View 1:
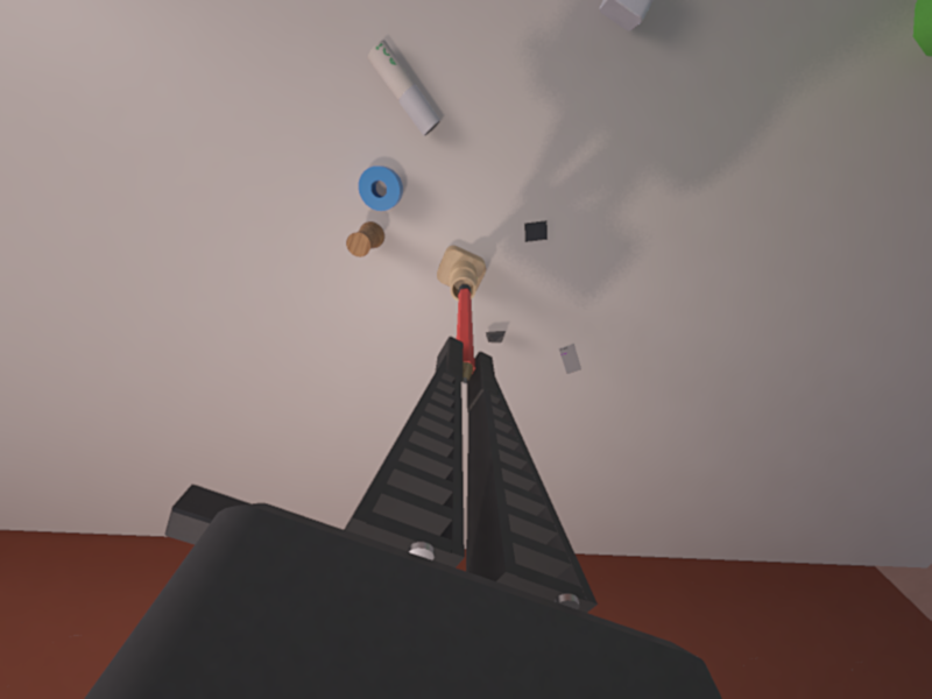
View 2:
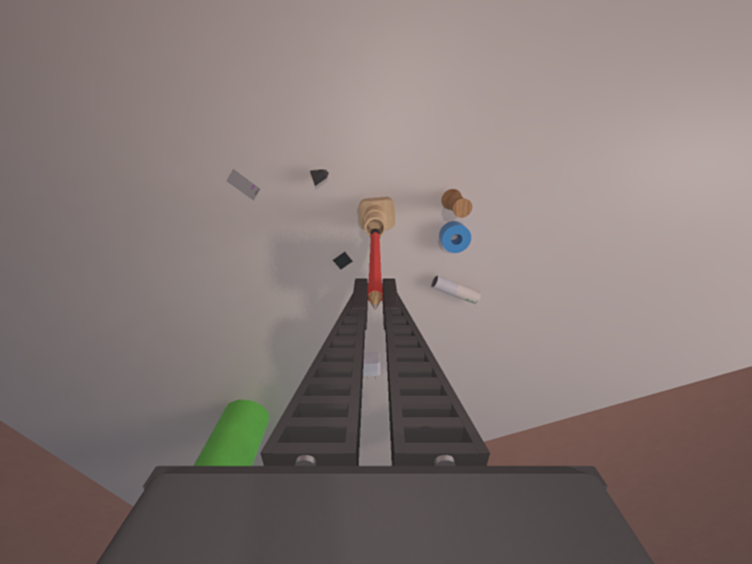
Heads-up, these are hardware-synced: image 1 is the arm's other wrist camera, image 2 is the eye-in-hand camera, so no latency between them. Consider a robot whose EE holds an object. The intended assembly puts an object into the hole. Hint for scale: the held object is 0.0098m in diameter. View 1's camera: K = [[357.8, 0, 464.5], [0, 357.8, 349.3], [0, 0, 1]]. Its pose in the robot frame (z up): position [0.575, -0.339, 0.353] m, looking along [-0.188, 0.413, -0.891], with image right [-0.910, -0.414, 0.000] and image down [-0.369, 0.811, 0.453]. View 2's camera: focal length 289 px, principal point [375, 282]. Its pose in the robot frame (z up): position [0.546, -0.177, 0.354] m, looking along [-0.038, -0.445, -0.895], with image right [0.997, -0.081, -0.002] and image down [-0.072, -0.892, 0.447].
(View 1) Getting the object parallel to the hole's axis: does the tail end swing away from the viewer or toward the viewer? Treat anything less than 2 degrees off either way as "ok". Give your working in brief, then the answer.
If it were straight, the object would be seen about 17° from end-on
It's seen about 17° from end-on
Its tail end leans 17 - 17 = 0°
Answer: ok
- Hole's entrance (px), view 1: [463, 289]
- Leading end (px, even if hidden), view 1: [464, 289]
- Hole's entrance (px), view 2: [375, 227]
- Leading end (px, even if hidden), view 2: [375, 232]
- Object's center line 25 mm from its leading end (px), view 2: [375, 240]
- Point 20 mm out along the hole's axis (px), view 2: [375, 233]
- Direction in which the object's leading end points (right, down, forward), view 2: [0.00, -0.45, 0.89]
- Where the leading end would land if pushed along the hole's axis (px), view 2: [375, 230]
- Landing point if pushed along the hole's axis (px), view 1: [464, 286]
